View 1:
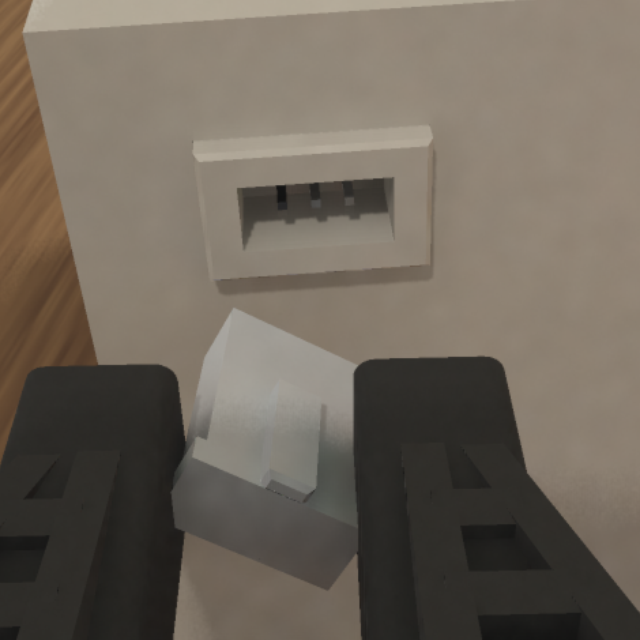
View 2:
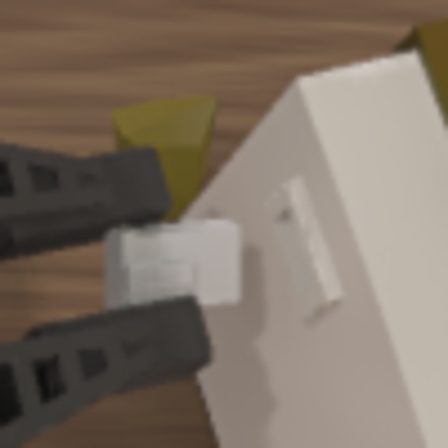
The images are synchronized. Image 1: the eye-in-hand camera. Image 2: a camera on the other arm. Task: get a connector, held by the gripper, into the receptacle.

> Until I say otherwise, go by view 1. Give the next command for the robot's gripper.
Swing the connector's back end 5 degrees to the right and 9 degrees further from the camera, pivoting on its tip. Turn it 31 degrees anticlockwise, as seen from its back end. Move the connector 3.4 mm to the right and 9.4 mm nearer to the camera. Then push it straight in.
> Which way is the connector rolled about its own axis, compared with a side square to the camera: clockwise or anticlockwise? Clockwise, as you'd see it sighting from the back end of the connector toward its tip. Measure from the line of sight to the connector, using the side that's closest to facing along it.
Clockwise
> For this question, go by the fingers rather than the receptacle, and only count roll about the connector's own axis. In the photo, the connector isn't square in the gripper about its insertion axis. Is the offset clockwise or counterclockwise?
Clockwise
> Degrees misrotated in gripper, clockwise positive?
+29°
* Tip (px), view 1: [282, 359]
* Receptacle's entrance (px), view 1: [317, 215]
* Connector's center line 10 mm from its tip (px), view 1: [272, 443]
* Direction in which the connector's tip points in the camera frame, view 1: [0.03, -0.49, 0.87]
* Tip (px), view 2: [232, 259]
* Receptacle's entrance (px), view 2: [293, 253]
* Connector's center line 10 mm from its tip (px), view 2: [168, 266]
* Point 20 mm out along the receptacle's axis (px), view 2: [157, 289]
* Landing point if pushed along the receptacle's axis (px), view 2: [263, 251]
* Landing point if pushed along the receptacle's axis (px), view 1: [280, 316]
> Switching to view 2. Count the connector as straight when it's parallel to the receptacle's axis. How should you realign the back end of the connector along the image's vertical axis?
Tilt it down
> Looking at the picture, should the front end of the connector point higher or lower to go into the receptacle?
higher
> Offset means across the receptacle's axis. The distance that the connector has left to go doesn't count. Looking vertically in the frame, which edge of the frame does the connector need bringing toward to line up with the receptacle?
The bottom edge
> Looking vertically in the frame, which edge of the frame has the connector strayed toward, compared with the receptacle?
The top edge
